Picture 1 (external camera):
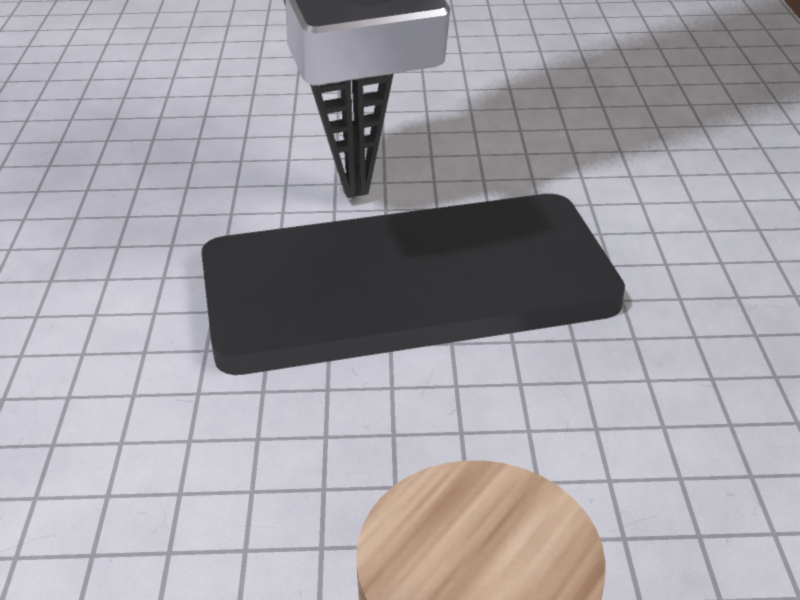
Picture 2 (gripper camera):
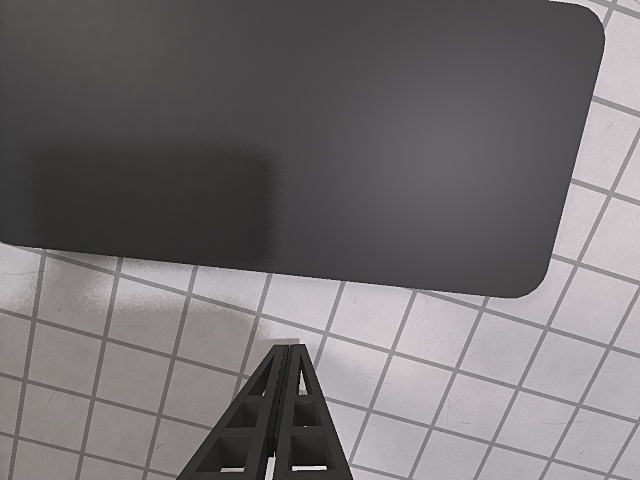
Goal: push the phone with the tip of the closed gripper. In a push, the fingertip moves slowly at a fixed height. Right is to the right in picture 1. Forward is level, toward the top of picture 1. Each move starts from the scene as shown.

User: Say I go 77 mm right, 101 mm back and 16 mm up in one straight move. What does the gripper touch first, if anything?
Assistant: The phone

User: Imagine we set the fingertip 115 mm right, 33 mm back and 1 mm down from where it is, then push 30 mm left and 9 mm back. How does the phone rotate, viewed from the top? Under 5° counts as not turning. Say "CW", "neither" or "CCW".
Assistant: neither

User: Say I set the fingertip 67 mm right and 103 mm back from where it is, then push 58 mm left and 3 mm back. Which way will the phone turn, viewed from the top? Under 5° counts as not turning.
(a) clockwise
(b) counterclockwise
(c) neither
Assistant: c

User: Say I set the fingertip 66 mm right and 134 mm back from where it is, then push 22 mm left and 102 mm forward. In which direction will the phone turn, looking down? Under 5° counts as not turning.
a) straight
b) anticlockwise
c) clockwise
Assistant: b

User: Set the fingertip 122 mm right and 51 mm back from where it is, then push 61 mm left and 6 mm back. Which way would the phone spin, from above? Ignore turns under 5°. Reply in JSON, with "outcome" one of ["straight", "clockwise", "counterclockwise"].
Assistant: {"outcome": "straight"}
